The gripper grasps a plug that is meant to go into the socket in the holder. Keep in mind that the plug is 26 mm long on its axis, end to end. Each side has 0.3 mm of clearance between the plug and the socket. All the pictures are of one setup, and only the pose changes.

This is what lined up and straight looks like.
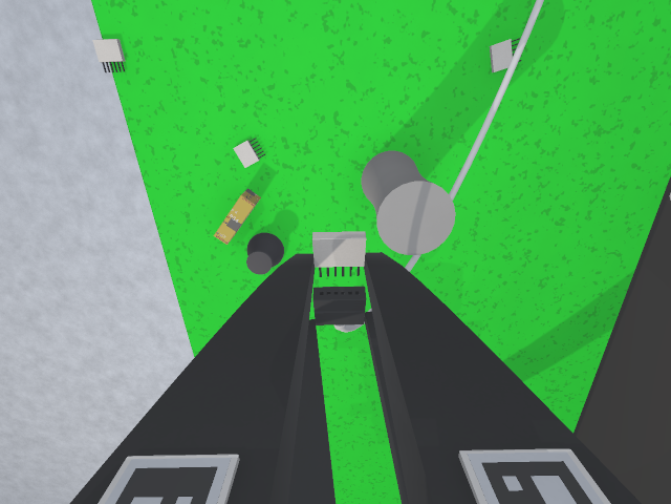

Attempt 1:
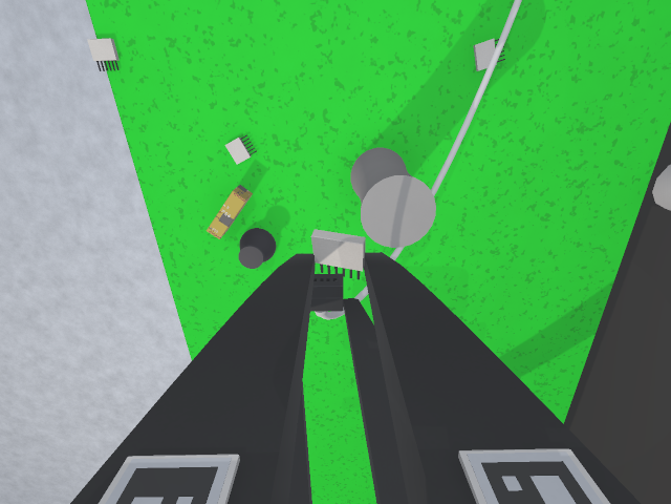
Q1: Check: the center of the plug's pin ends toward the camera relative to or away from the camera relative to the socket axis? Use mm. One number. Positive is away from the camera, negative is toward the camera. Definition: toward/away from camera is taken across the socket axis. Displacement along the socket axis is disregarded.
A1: -10
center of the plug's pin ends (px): (340, 275)
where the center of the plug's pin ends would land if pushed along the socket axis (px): (340, 294)
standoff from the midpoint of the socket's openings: 15 mm

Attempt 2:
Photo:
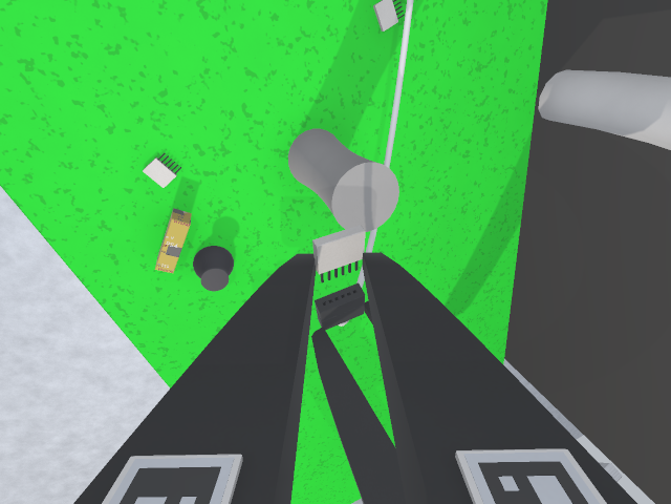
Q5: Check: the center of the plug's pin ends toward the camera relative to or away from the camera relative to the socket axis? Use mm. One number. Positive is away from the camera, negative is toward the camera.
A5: -2
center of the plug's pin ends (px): (339, 275)
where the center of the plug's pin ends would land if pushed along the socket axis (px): (341, 300)
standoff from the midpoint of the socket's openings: 24 mm

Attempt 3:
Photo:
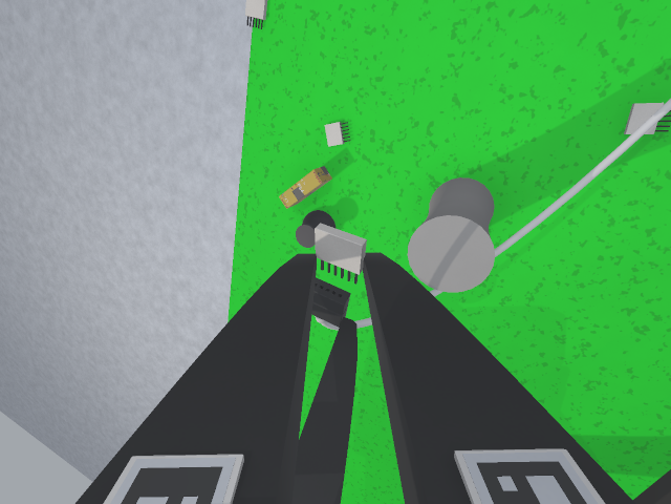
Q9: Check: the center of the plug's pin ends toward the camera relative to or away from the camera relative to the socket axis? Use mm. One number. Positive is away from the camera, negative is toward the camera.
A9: -4
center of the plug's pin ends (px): (338, 276)
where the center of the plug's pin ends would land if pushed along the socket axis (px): (335, 295)
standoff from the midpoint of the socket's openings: 16 mm

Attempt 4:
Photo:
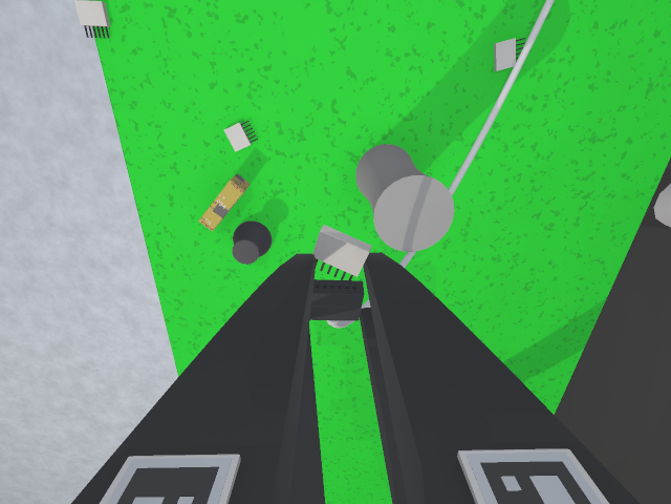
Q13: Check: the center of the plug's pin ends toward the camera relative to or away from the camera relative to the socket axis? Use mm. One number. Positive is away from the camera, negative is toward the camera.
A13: 4
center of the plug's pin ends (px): (331, 274)
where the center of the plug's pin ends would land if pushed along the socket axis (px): (331, 279)
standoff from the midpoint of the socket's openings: 4 mm

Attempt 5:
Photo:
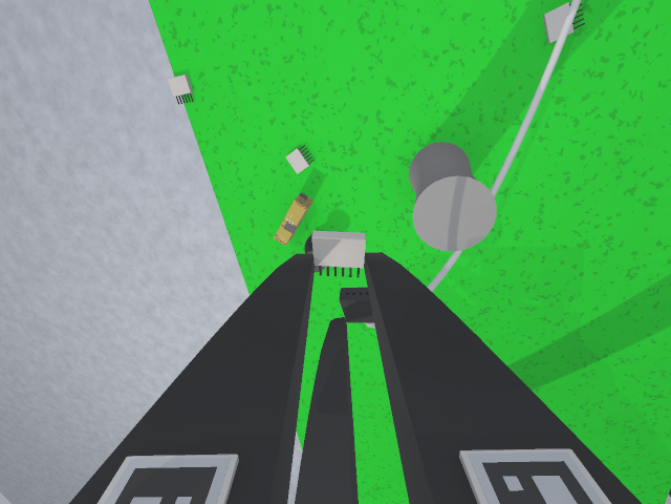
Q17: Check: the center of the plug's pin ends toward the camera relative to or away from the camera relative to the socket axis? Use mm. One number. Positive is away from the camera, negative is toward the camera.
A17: -5
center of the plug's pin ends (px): (339, 275)
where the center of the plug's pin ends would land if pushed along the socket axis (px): (348, 305)
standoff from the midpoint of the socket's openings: 24 mm

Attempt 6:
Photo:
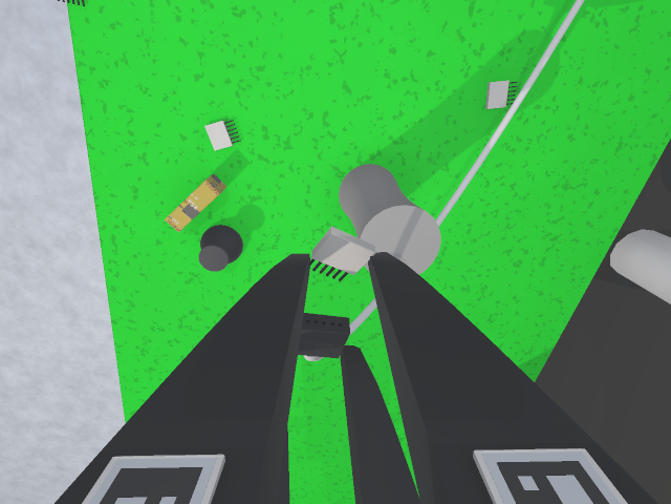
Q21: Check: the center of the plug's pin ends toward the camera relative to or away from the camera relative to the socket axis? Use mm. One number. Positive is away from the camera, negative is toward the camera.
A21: 22
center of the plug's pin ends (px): (323, 274)
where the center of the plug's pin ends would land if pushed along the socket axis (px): (321, 281)
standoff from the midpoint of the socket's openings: 5 mm

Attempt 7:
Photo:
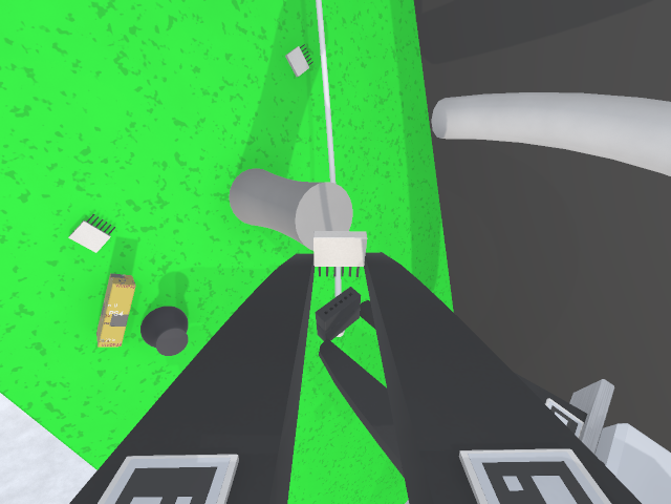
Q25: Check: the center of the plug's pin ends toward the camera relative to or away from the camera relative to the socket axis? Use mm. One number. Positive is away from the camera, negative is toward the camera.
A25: -4
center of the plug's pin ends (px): (338, 276)
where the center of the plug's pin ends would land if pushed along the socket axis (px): (338, 309)
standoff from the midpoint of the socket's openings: 28 mm
